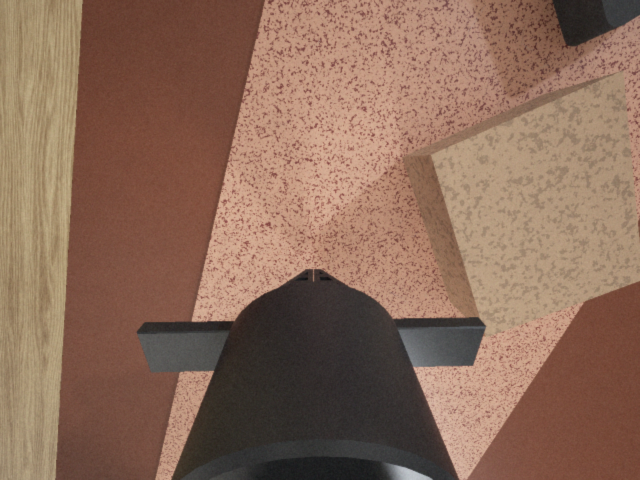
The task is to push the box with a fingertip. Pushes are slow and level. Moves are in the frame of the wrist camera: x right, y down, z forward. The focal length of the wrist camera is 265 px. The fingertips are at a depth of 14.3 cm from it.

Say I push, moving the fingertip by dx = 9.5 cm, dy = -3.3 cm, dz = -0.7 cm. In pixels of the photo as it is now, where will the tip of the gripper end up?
[496, 219]

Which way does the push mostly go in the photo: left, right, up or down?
right

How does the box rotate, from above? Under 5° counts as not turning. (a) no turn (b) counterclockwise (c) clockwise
a
